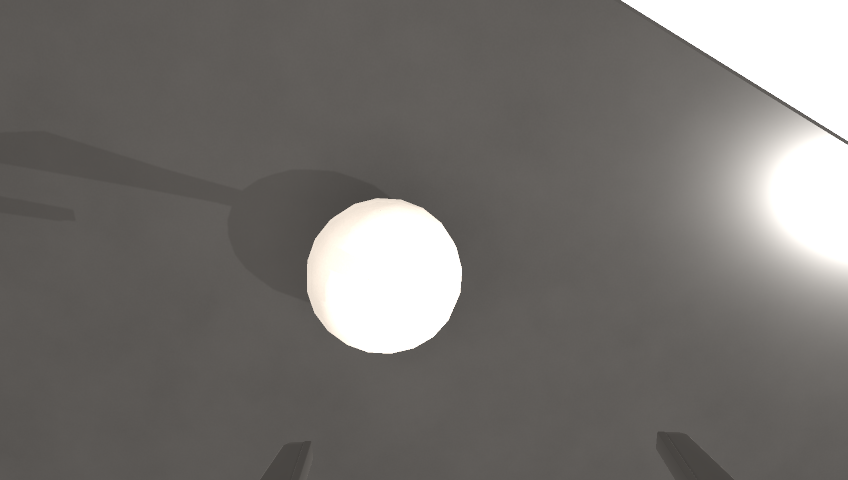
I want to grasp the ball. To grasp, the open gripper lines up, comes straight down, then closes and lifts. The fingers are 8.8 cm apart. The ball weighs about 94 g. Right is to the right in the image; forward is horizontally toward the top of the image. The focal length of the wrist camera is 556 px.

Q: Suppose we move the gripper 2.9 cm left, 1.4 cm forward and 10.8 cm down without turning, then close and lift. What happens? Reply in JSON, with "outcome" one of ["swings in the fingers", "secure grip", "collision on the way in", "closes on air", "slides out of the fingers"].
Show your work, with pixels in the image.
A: Open fingertips: [294, 263] and [495, 256]
Their height above the table: 3.1 cm
Way in: clear.
The fingers overlap it by 3.6 cm from their tips.
Width at the pads: 6.6 cm
Once gripped, the pads press on it about 10° from head-on.
Weight: about 94 g
Center of mass: [384, 275], 0.6 cm horizontally from the middle of where it's gripped
The pads can hold that.
Answer: {"outcome": "secure grip"}
